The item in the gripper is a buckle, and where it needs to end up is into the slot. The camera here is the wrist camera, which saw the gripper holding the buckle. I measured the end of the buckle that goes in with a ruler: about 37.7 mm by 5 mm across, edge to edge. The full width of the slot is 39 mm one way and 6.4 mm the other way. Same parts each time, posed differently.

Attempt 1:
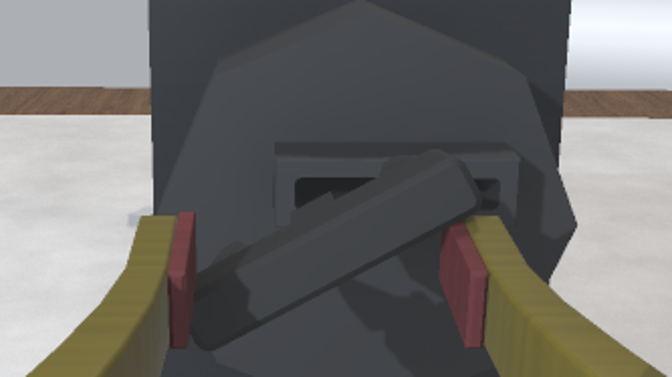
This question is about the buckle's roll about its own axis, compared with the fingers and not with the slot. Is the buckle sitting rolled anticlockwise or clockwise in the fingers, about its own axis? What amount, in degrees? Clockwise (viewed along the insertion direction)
Anticlockwise, 28°

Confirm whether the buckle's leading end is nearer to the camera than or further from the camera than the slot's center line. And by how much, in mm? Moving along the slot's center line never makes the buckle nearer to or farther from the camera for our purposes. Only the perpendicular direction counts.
Nearer, 8.8 mm

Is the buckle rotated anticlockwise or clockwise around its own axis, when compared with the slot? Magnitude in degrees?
Anticlockwise, 29°
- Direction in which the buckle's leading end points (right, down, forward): [0.01, -0.10, 0.99]

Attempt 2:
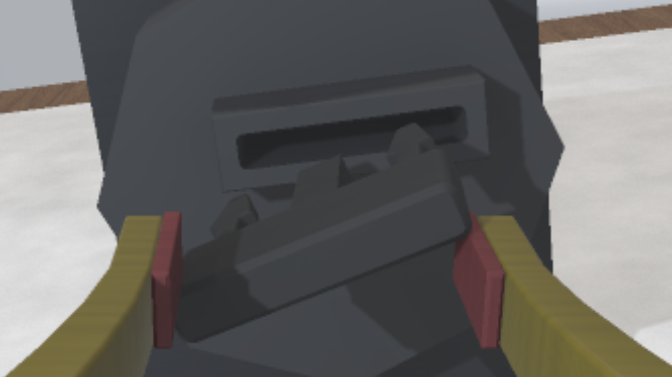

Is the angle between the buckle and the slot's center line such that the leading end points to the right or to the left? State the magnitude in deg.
Right, 5°

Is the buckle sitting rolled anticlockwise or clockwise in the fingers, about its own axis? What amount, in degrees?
Anticlockwise, 25°

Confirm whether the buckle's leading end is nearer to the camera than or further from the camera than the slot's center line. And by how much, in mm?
Further, 3.1 mm

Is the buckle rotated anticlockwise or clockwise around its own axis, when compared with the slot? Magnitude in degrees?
Anticlockwise, 18°
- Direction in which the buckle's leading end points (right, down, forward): [0.10, -0.30, 0.95]

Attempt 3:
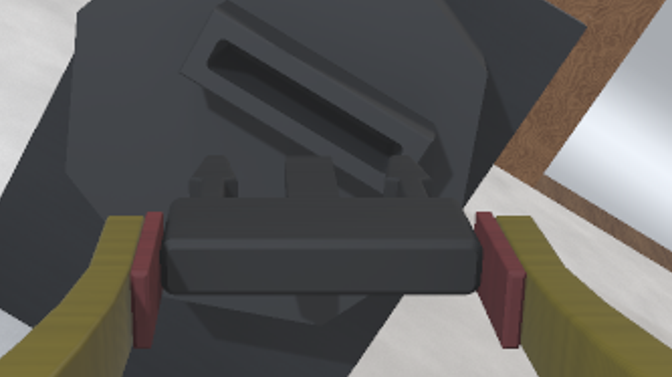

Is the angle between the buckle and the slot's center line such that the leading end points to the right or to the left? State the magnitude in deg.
Left, 9°

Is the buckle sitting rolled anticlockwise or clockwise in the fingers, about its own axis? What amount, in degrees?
0°

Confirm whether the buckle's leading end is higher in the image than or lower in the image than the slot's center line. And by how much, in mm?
Lower, 6.1 mm

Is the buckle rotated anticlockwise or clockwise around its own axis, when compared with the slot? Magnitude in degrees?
Anticlockwise, 29°
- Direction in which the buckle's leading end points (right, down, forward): [0.00, -0.33, 0.94]

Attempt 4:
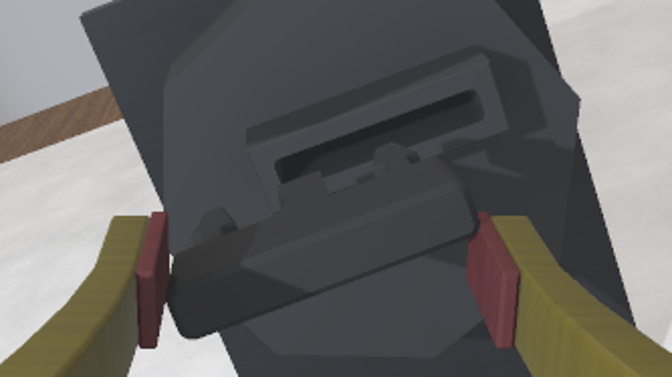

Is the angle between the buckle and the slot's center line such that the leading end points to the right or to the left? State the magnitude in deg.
Left, 3°

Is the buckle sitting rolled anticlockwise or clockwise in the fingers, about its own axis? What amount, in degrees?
Anticlockwise, 21°

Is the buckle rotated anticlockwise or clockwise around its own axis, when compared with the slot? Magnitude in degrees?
0°
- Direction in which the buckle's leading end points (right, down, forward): [-0.02, -0.22, 0.97]

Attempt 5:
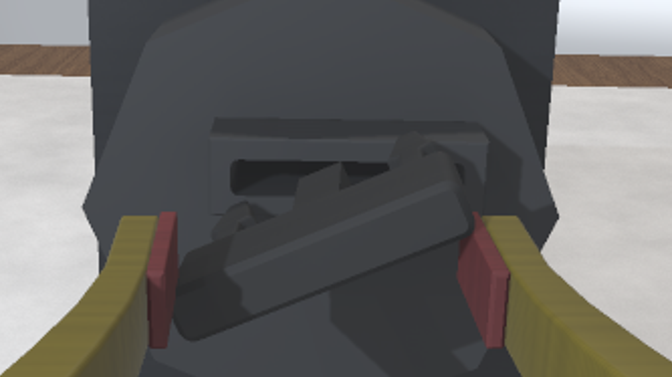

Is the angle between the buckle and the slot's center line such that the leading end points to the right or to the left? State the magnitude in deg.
Right, 3°

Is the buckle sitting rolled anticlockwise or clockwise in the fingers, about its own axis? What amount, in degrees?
Anticlockwise, 24°

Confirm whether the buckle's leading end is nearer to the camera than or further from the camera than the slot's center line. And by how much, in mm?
Nearer, 0.7 mm

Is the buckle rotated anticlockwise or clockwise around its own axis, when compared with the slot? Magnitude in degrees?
Anticlockwise, 25°
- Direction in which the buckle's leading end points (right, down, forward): [0.09, -0.27, 0.96]

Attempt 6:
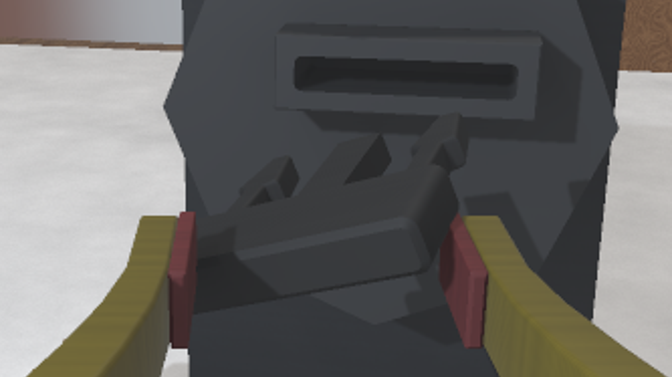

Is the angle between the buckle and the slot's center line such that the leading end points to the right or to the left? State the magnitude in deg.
Right, 12°

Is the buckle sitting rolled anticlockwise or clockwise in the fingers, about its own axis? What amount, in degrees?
Anticlockwise, 25°

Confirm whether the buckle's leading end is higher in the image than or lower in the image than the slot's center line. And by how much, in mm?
Lower, 7.7 mm

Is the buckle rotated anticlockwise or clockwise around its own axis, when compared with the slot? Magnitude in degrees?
Anticlockwise, 22°
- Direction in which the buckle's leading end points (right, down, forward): [0.38, -0.43, 0.82]
